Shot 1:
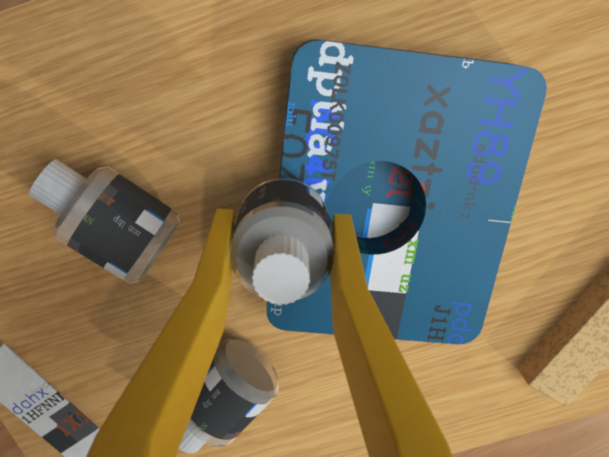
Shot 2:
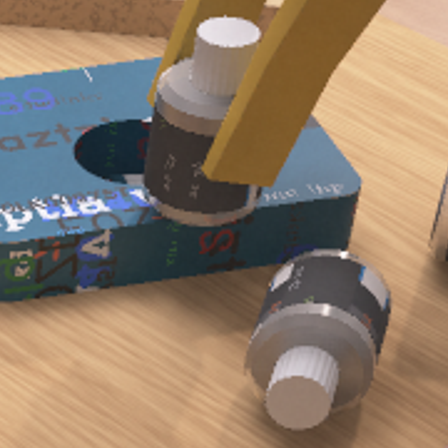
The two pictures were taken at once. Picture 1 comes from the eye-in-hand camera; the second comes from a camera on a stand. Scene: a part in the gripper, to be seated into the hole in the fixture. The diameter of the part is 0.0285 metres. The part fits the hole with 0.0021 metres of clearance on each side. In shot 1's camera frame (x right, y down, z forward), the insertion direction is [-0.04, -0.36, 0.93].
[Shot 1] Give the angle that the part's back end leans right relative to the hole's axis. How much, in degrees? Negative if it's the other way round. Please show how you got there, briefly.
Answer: Leading end at [283, 218]
30 mm back along its center line: [282, 257]
If it were straight, that would be at [284, 256]
The difference has a component of 2.5 px left
At about 3.68 px/mm, that's 2.5 / 3.68 = 0.7 mm
Its back end leans asin(0.7 / 30) = 1° that way, so its leading end points right
Answer: -1
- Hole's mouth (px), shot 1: [377, 209]
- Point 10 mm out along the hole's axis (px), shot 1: [382, 219]
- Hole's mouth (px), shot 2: [138, 151]
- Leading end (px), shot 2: [199, 198]
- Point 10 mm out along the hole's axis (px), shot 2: [142, 115]
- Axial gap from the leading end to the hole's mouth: 3.2 mm
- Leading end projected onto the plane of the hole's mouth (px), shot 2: [198, 210]
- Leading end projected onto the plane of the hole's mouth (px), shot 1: [283, 215]
